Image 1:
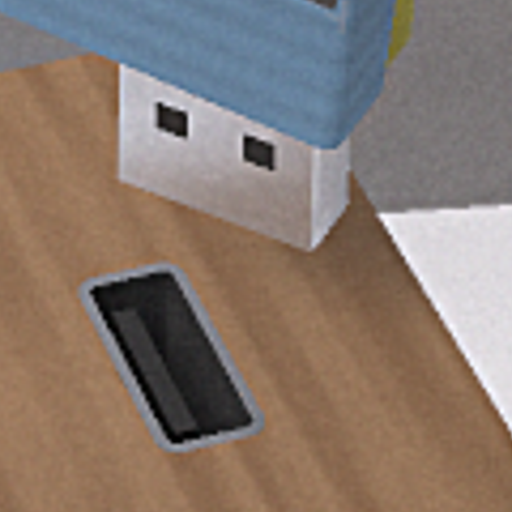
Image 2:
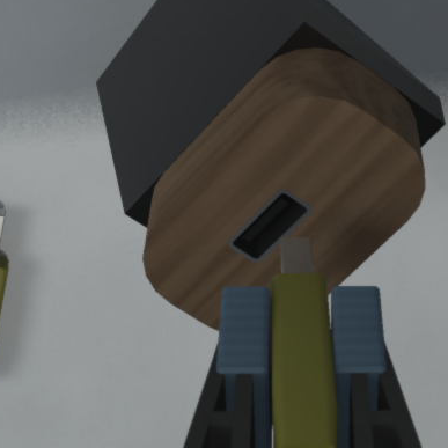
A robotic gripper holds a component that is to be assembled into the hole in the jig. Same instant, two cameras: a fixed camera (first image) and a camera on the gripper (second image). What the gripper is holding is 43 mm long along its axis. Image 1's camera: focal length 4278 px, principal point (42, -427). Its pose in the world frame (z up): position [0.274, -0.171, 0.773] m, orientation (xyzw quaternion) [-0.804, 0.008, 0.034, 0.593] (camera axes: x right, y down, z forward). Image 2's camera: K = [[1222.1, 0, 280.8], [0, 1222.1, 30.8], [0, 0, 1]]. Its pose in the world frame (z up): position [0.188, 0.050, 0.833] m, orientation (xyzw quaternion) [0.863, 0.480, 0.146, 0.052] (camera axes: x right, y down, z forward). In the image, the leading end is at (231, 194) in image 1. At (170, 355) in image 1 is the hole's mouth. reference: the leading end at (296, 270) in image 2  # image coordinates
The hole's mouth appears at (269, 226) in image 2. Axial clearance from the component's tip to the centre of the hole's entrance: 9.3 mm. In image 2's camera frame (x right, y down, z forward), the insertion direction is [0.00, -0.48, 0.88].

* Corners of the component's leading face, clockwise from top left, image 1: (153, 136), (348, 207), (311, 255), (114, 182)
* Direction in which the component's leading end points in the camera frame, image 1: [-0.01, 0.85, 0.53]
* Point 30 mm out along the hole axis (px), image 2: (267, 367)
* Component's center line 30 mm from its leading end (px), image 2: (303, 416)
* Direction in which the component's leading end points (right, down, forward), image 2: [-0.02, -0.42, 0.91]
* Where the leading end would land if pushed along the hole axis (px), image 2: (295, 231)
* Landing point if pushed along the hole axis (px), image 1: (218, 318)
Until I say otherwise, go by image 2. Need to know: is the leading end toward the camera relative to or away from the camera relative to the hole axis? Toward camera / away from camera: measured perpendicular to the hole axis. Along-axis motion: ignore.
Away
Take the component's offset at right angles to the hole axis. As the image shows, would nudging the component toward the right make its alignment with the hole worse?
Yes
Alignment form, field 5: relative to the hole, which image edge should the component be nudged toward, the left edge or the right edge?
Left edge
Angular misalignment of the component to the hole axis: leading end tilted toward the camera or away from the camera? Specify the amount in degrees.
Away, 3.3°
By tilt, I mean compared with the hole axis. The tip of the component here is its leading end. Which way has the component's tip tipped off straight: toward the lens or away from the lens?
Away from the lens, by 3.3°.
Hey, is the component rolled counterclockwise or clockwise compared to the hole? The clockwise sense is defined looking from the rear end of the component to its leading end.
Counterclockwise
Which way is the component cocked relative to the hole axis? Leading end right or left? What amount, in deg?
Left, 1.1°
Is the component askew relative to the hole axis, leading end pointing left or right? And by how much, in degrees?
Left, 1.1°
